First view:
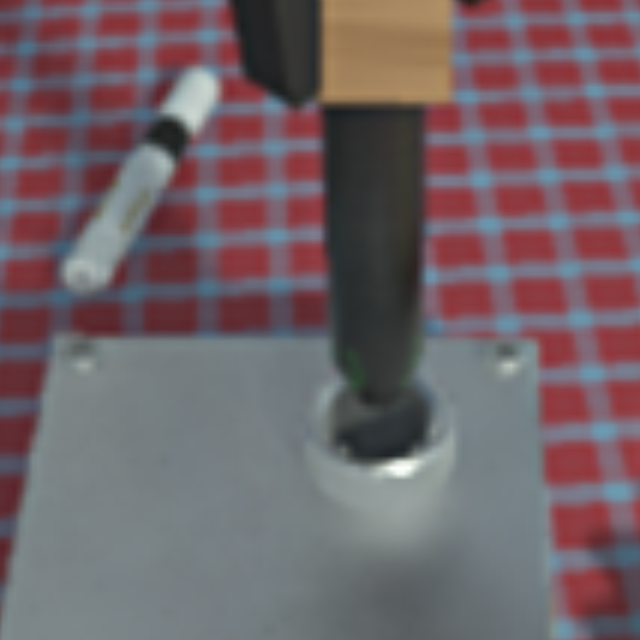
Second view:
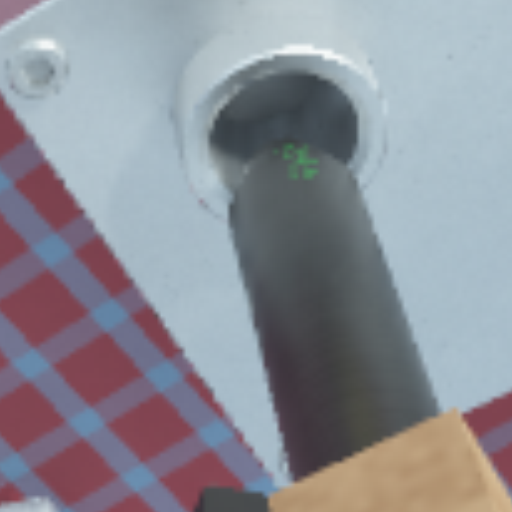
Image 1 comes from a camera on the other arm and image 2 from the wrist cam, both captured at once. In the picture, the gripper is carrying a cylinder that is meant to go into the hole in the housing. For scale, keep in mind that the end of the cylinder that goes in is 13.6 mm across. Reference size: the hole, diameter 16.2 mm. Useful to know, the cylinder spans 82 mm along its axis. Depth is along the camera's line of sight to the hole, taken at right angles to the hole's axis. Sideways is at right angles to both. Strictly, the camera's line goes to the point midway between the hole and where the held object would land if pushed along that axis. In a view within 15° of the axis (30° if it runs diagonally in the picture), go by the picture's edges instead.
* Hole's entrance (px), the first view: (378, 412)
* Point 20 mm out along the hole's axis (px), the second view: (316, 245)
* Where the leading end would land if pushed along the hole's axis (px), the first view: (377, 407)
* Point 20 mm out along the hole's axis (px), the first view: (377, 312)
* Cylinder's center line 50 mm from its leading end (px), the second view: (373, 469)
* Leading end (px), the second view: (282, 169)
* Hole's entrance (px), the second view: (285, 145)
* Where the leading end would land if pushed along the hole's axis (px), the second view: (276, 151)
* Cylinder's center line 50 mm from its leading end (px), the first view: (372, 109)
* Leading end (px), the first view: (377, 388)
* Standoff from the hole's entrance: 3.9 mm
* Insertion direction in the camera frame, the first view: [0.01, 0.70, 0.72]
